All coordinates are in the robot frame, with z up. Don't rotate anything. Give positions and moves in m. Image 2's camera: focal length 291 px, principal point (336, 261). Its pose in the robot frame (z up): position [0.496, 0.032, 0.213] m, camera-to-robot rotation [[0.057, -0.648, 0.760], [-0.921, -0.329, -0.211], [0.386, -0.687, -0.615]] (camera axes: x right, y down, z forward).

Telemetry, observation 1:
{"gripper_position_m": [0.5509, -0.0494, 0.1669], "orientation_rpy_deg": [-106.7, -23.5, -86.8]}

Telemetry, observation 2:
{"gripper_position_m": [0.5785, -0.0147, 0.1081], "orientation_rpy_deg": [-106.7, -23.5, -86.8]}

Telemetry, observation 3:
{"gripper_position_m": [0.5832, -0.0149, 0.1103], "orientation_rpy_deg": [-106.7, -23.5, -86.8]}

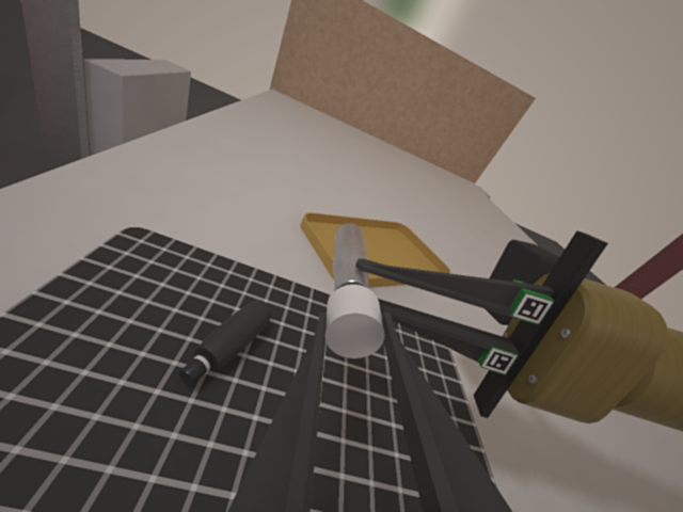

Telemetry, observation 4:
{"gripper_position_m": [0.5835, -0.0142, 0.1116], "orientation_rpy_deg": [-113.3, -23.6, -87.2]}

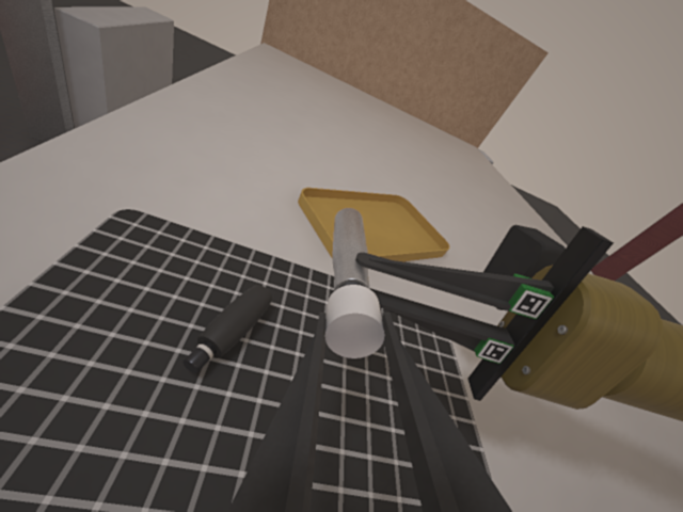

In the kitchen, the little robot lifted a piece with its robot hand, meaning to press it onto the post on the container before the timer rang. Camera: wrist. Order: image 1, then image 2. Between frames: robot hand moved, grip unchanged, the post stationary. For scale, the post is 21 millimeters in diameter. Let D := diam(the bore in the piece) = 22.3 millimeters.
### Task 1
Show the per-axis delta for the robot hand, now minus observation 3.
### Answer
[0.0003, 0.0007, 0.0013]
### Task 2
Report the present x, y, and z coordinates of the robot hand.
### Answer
[0.5835, -0.0142, 0.1116]
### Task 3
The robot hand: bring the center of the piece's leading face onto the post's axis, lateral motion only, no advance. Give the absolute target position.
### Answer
[0.5829, -0.0157, 0.1084]
